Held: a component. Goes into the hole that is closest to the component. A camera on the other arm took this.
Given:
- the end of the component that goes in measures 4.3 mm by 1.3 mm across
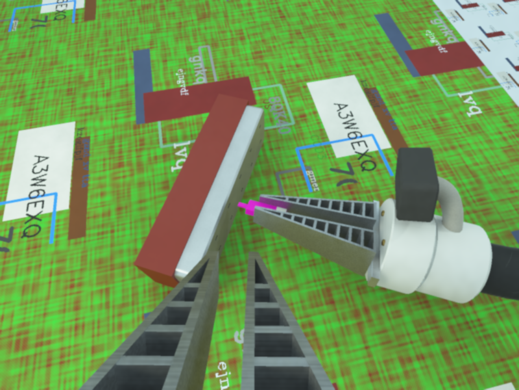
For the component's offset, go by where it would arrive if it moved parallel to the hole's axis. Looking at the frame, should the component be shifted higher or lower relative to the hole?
Lower

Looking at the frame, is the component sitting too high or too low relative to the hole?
Too high

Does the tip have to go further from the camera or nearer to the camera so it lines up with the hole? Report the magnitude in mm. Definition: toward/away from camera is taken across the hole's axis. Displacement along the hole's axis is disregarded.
Hard to tell from this view: probably between 2.0 mm further and 18.0 mm further. I'd look again from closer, or from another side.

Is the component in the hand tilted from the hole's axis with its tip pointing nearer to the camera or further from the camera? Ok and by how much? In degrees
Unclear from this view: somewhere between 45 degrees nearer and 5 degrees further. A closer look or another angle would help.
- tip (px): (238, 204)
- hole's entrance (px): (229, 205)
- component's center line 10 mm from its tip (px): (249, 206)
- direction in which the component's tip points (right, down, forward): [-0.96, -0.25, 0.15]
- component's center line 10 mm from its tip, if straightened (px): (248, 207)
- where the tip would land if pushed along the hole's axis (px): (228, 201)
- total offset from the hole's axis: 6.6 mm
